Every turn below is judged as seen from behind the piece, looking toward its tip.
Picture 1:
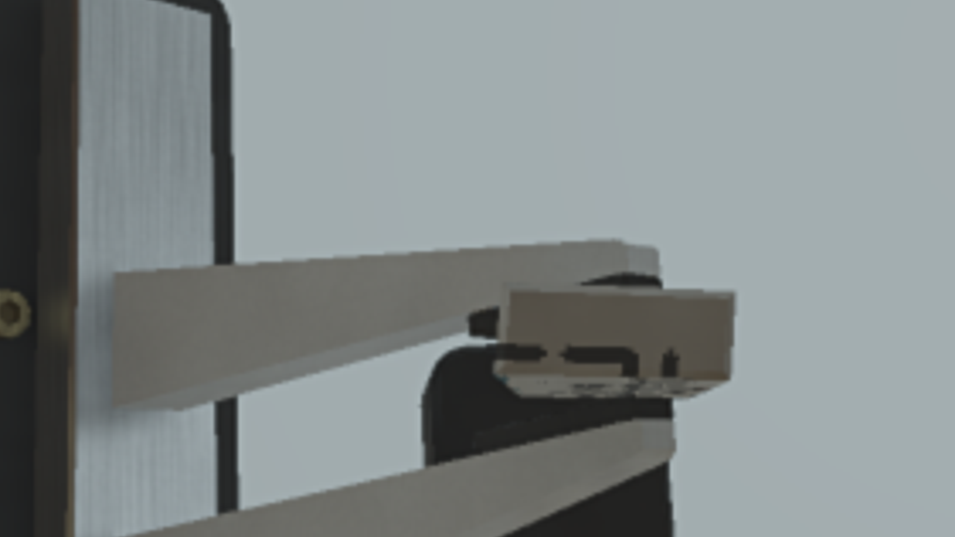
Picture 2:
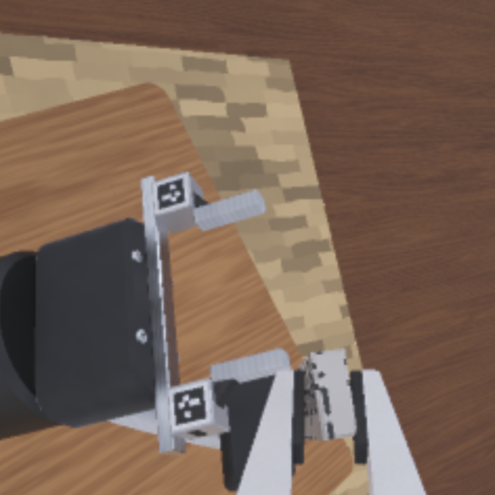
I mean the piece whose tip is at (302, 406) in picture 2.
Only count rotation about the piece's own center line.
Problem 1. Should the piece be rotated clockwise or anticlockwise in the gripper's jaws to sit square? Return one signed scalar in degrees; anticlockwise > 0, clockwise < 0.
-8
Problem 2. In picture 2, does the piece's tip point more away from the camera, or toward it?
away
